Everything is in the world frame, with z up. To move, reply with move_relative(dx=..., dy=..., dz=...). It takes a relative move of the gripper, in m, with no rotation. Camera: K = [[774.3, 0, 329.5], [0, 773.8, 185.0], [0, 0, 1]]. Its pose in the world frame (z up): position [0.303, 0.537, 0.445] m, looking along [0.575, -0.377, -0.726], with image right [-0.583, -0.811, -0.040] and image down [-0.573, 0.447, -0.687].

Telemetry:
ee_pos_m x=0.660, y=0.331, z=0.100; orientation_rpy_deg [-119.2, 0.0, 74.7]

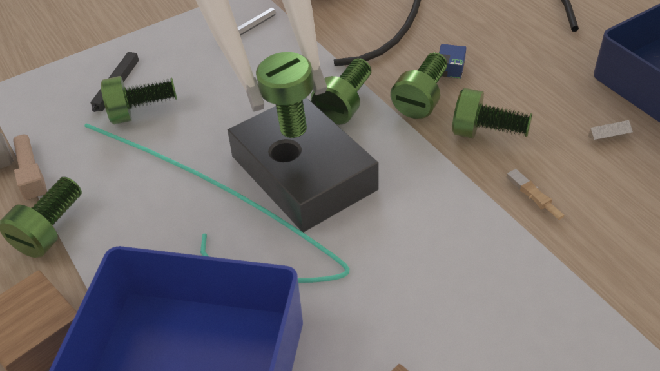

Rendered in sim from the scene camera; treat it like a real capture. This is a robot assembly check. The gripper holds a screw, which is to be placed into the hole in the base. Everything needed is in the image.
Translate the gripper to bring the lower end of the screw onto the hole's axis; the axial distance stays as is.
move_relative(dx=0.003, dy=0.008, dz=0.000)

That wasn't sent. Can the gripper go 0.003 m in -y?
move_relative(dx=0.000, dy=-0.003, dz=0.000)
